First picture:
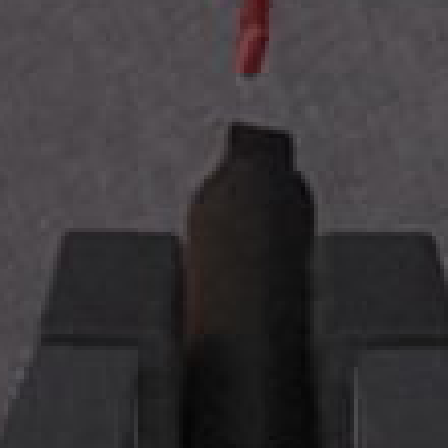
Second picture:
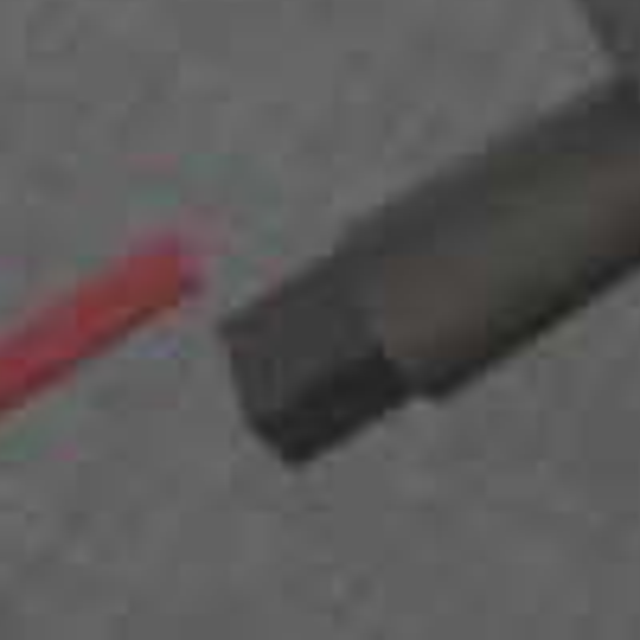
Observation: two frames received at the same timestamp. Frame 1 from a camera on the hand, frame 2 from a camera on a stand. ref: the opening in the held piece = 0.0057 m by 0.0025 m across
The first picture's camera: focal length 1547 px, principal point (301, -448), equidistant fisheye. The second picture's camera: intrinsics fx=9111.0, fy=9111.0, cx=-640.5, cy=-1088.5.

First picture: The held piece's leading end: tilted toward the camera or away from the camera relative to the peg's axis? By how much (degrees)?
0°
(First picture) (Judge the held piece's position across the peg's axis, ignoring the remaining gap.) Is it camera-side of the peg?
No.
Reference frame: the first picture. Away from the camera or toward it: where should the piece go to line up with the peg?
Toward it
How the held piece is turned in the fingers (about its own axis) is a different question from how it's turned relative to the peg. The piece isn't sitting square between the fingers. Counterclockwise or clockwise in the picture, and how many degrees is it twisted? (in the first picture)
Clockwise, 12°
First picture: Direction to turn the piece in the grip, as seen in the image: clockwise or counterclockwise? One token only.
counterclockwise
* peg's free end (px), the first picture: (252, 54)
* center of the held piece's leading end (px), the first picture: (251, 167)
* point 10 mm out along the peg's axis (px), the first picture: (249, 98)
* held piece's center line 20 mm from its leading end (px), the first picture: (250, 274)
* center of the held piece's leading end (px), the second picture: (255, 397)
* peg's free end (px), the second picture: (193, 253)
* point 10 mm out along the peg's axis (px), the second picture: (316, 174)
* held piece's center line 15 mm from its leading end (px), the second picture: (445, 280)
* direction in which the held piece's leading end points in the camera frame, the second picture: [-0.80, 0.55, 0.25]
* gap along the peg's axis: 0.2 mm
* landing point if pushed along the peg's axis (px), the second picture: (252, 399)
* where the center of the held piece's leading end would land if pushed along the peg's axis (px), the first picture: (252, 166)
